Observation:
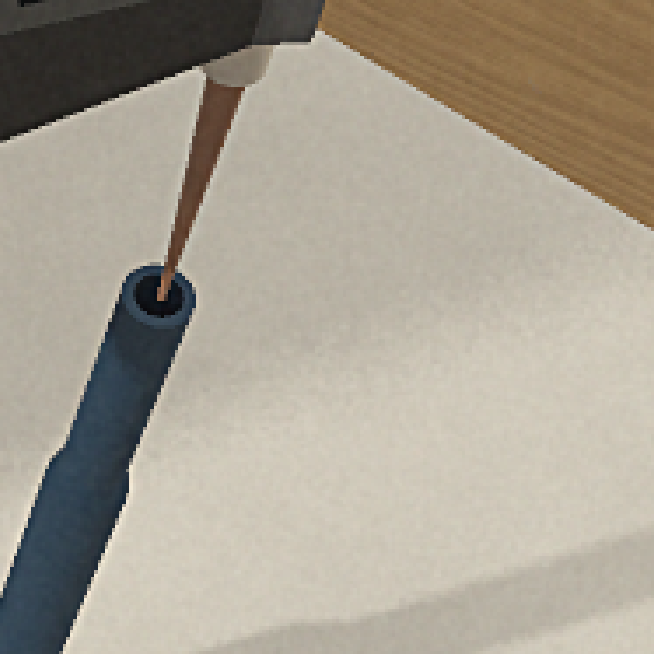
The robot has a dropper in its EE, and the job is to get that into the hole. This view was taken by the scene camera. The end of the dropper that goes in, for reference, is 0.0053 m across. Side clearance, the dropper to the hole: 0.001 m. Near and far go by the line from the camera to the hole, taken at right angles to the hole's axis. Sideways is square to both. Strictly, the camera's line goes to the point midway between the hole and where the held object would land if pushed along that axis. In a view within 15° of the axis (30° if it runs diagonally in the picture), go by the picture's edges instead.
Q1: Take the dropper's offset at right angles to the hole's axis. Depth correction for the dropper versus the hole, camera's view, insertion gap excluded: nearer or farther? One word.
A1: farther
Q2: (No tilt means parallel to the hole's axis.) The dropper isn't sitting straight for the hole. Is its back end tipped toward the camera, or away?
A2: Away
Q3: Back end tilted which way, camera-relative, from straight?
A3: Away from the camera.
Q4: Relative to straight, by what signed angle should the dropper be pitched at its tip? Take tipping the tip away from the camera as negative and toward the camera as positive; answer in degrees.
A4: -4°
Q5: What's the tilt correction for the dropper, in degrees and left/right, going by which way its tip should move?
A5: 3° left
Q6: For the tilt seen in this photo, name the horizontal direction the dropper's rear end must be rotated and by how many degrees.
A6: Right, 3°
